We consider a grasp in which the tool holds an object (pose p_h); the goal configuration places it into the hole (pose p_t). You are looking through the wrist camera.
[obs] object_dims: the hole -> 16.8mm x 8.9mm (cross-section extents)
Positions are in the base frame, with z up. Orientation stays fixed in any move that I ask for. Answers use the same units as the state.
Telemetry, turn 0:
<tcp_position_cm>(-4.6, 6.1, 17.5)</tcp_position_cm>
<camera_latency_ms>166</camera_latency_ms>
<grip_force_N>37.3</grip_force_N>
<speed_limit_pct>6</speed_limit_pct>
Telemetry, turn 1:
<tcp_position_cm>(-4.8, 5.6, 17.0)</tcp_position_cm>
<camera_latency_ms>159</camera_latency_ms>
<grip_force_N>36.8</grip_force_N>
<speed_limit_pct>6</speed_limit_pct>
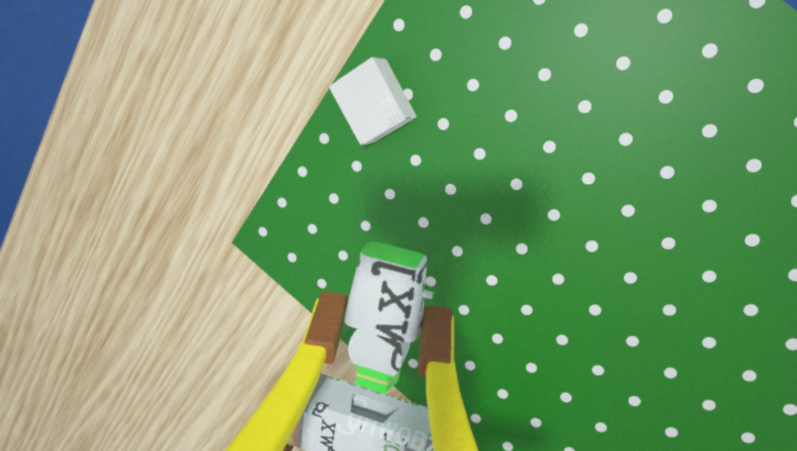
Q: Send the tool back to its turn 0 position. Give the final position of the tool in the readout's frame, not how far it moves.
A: (-4.6, 6.1, 17.5)
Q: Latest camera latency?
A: 159 ms
